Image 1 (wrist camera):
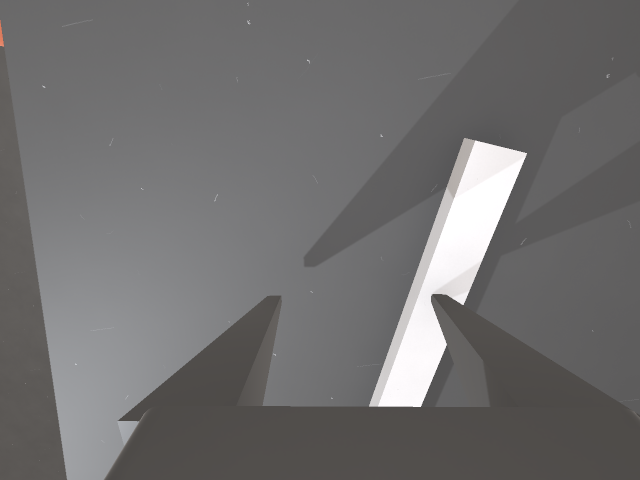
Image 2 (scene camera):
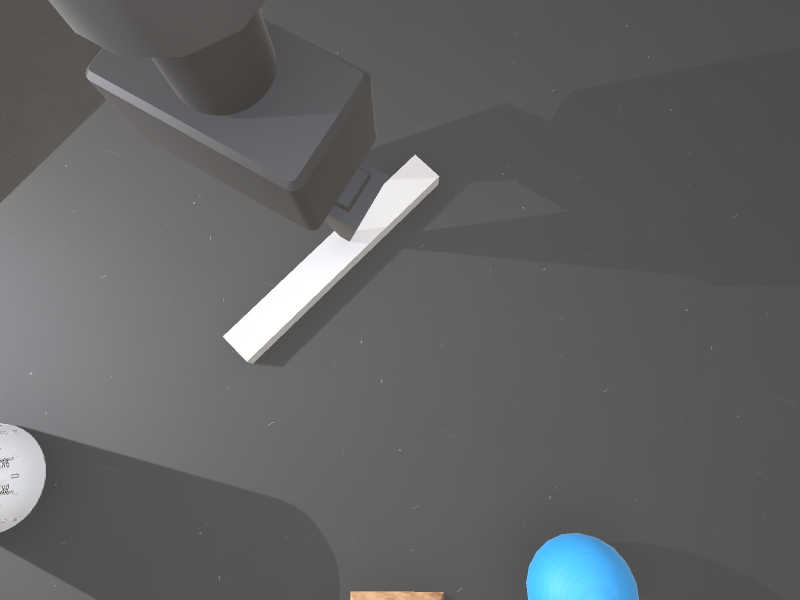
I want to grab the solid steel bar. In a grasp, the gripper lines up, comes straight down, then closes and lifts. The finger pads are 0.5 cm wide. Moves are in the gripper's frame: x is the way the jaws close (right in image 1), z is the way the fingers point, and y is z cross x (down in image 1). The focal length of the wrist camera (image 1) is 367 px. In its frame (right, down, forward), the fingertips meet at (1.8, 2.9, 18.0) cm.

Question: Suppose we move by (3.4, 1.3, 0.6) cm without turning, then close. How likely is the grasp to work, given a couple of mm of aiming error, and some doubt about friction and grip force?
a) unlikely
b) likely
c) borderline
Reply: b

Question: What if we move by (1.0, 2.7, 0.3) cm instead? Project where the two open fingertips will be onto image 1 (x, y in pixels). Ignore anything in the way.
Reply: (304, 340) and (444, 340)

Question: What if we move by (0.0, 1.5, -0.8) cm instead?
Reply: (281, 333) and (432, 332)

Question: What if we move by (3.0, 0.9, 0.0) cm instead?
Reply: (343, 314) and (492, 313)

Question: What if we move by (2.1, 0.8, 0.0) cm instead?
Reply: (323, 312) and (472, 311)

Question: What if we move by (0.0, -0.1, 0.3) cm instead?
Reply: (282, 293) and (429, 292)
